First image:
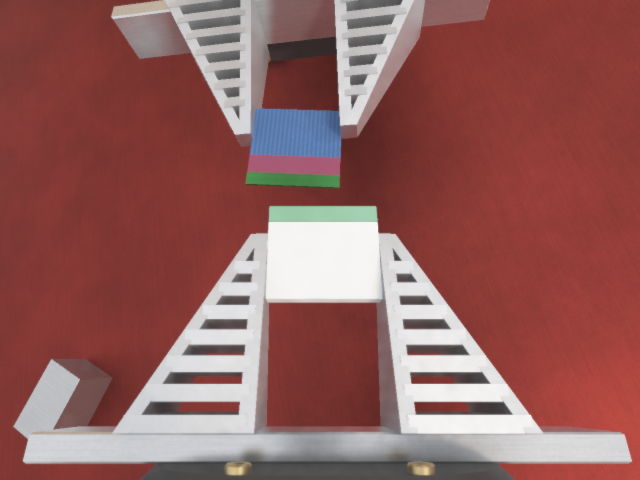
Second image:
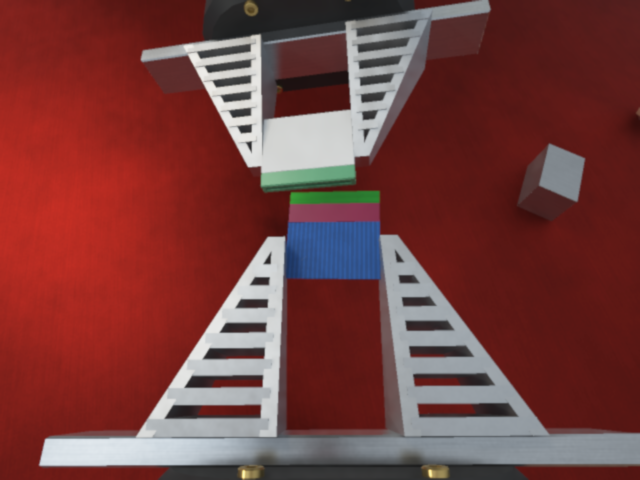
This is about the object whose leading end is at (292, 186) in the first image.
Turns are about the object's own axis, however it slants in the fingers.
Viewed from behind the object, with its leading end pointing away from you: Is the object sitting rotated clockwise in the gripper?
No

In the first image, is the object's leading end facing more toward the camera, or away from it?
Toward
